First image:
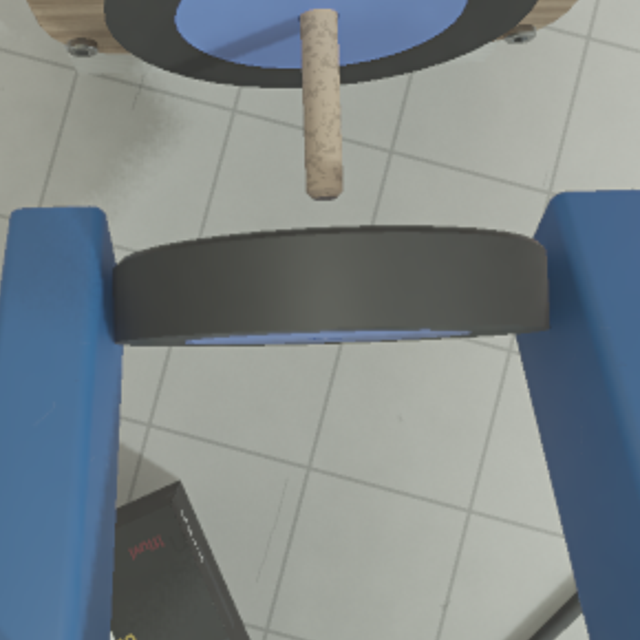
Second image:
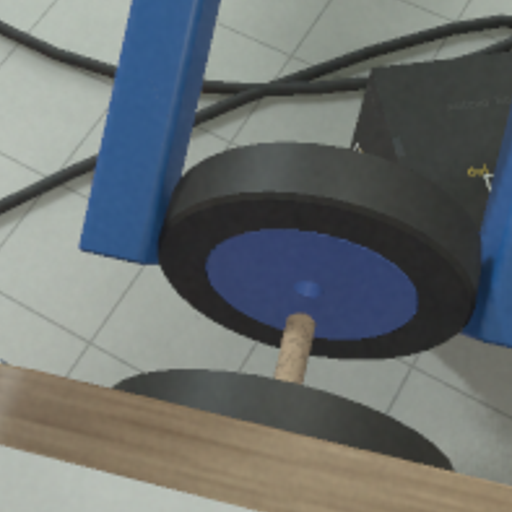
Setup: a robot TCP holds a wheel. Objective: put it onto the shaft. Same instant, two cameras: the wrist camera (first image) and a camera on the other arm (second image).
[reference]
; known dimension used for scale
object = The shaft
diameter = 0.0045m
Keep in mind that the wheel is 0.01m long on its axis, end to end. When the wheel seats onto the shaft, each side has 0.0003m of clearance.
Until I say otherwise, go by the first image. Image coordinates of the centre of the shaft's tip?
[324, 198]
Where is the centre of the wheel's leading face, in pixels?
[322, 260]
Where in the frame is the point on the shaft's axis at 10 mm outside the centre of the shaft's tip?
[327, 281]
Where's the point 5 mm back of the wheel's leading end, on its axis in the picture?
[324, 300]
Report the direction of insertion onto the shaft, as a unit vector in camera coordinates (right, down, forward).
[-0.03, -1.00, 0.05]
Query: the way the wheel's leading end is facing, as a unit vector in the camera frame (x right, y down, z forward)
[-0.03, -1.00, 0.05]
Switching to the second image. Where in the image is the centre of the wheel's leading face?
[308, 289]
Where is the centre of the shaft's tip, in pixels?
[302, 317]
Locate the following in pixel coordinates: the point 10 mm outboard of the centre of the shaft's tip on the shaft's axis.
[314, 263]
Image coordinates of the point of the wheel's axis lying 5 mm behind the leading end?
[314, 263]
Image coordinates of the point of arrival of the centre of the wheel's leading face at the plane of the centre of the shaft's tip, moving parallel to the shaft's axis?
[300, 326]
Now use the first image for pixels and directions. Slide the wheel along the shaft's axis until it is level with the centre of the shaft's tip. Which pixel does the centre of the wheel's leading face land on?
[320, 204]
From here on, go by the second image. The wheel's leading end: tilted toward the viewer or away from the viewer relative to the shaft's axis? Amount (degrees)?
0 degrees
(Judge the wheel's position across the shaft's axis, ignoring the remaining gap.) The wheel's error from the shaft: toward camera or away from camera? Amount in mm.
Away from camera, 3.5 mm.
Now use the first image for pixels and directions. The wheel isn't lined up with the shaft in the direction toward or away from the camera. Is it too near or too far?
Too far
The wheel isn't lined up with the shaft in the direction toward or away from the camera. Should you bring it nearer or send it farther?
Nearer
